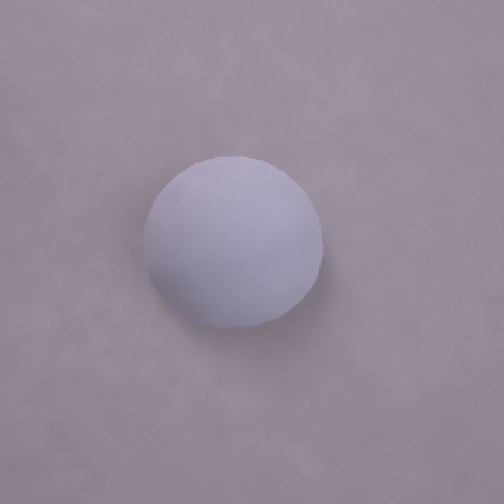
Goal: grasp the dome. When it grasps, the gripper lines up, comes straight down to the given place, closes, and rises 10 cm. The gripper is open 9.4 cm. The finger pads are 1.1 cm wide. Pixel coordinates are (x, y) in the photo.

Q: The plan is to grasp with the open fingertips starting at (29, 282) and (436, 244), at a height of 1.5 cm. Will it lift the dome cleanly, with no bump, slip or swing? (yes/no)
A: no
